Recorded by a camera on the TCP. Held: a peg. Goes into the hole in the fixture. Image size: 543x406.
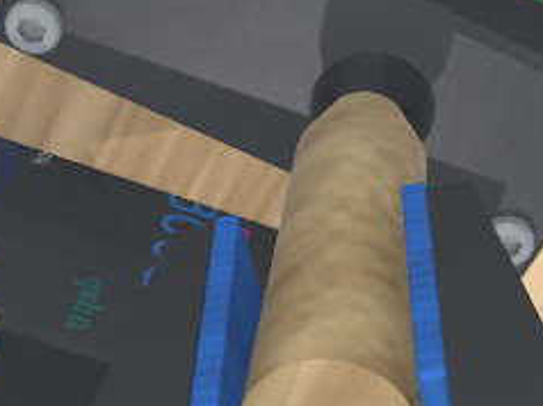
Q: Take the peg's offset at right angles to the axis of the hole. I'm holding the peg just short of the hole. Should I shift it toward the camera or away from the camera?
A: I should shift it toward the camera.
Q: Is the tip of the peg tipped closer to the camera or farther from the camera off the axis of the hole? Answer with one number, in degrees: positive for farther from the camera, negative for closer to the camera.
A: 2
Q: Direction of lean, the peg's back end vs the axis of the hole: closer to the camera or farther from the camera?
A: Closer
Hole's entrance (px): (372, 108)
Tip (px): (364, 129)
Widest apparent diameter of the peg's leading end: 83 px
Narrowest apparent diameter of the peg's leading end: 73 px
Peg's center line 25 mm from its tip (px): (351, 235)
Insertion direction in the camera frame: [0.07, -0.50, 0.86]
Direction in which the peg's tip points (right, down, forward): [0.08, -0.48, 0.88]
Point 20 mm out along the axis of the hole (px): (364, 191)
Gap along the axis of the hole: 4 mm
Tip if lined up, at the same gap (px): (371, 123)
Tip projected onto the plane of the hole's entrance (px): (366, 114)
